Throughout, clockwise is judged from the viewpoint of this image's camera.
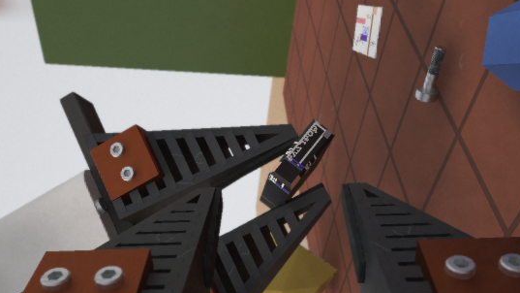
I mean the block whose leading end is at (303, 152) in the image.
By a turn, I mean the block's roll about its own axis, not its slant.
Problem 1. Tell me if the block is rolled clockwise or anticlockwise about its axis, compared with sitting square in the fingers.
anticlockwise
